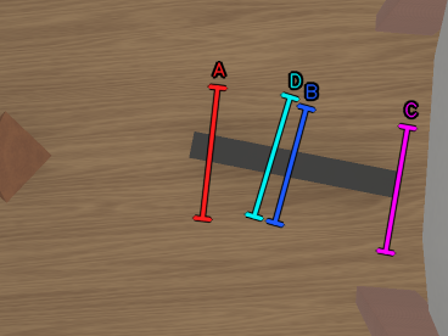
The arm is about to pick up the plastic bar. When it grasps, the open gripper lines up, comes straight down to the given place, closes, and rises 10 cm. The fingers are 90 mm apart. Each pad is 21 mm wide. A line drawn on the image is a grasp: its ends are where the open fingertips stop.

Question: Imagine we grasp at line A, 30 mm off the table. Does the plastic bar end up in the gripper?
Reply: No
